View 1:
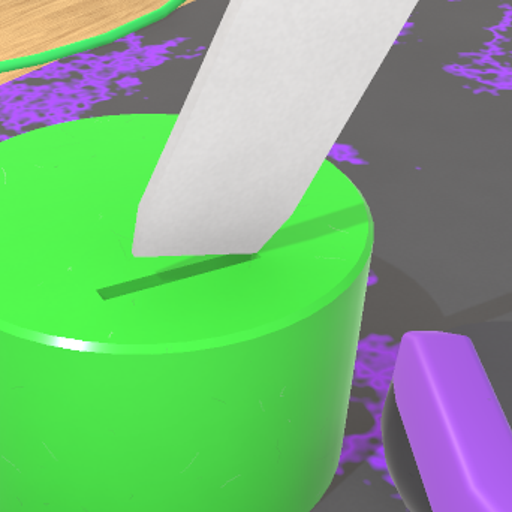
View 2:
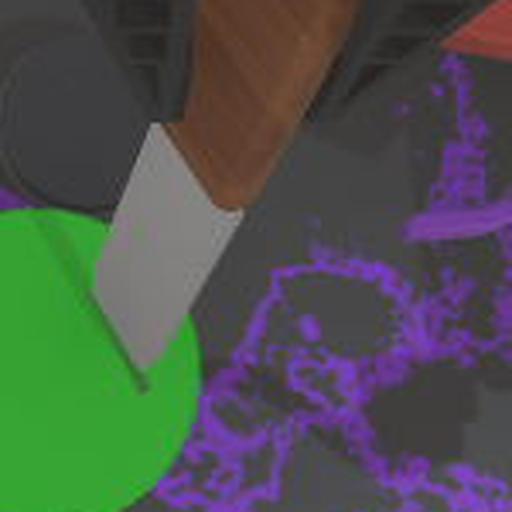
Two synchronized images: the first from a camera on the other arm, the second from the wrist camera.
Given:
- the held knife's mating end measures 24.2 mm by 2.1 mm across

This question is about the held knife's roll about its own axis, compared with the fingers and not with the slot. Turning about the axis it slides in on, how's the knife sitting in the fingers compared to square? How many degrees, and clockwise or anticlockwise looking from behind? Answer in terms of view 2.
30 degrees anticlockwise

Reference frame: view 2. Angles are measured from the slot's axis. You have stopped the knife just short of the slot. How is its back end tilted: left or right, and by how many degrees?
Right, 7°

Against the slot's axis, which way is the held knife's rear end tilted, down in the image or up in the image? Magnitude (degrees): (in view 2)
Up, 21°

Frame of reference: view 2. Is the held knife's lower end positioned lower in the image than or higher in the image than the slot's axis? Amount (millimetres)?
Higher, 2.2 mm

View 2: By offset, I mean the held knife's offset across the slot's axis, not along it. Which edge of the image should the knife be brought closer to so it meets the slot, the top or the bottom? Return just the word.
bottom

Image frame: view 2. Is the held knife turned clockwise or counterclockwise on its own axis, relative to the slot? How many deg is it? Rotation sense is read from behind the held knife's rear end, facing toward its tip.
0°
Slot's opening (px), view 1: (179, 273)
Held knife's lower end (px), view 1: (195, 252)
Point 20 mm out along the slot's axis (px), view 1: (182, 146)
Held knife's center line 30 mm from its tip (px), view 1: (288, 74)
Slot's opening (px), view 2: (119, 341)
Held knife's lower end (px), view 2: (117, 330)
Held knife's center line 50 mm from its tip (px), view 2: (176, 210)
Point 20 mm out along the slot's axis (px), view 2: (130, 334)
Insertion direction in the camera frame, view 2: [-0.09, 0.30, 0.95]
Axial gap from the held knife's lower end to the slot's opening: 3.0 mm
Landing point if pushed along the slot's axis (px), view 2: (115, 331)
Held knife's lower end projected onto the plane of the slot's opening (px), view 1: (195, 270)

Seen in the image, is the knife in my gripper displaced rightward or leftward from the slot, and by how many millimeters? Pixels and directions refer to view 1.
Rightward, 2.2 mm

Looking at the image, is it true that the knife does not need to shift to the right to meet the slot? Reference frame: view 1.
Yes

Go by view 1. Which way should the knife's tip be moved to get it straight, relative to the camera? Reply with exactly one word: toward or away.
toward

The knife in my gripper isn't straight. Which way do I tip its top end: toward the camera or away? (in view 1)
Away from the camera.
